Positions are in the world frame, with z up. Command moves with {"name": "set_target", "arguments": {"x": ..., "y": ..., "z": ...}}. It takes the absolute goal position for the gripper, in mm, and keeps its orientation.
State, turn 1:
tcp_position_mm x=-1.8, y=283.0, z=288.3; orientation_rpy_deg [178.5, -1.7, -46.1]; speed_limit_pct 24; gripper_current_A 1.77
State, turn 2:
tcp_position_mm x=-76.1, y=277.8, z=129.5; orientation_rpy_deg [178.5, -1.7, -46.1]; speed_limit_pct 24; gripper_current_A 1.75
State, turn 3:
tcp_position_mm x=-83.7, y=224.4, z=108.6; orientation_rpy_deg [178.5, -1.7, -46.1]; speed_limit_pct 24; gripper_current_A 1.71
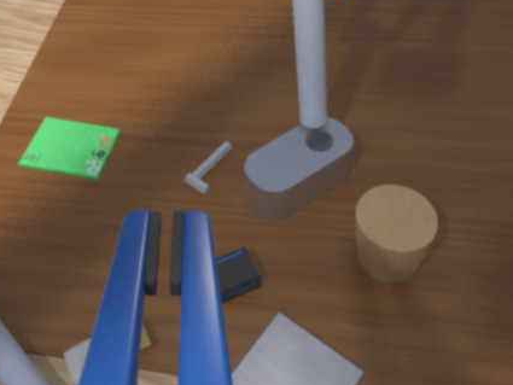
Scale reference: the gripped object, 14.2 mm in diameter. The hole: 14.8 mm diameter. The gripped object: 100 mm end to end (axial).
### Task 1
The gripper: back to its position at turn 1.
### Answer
{"name": "set_target", "arguments": {"x": -1.8, "y": 283.0, "z": 288.3}}
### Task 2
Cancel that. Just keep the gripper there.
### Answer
{"name": "set_target", "arguments": {"x": -83.7, "y": 224.4, "z": 108.6}}
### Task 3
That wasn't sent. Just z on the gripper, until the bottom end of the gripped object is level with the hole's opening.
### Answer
{"name": "set_target", "arguments": {"x": -83.7, "y": 224.4, "z": 106.8}}
